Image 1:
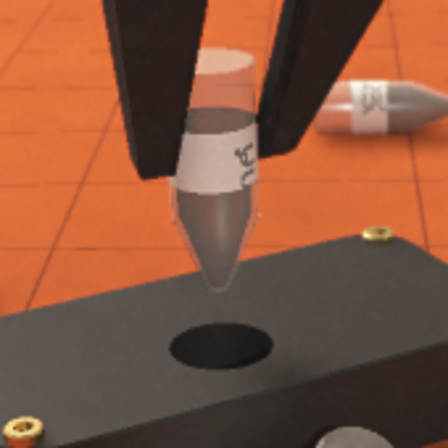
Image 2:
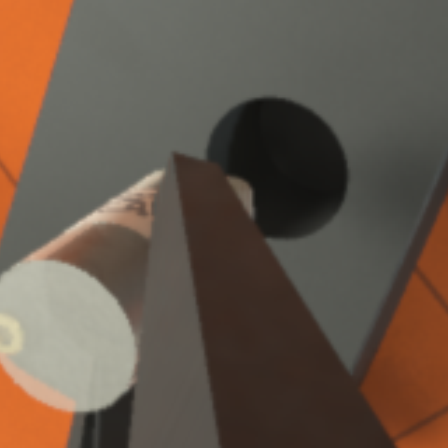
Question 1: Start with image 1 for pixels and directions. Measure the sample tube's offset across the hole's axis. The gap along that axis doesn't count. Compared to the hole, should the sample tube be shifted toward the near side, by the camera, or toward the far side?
Toward the near side, 0.8 mm.
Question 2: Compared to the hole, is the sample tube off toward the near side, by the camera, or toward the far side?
Toward the far side, 0.8 mm.
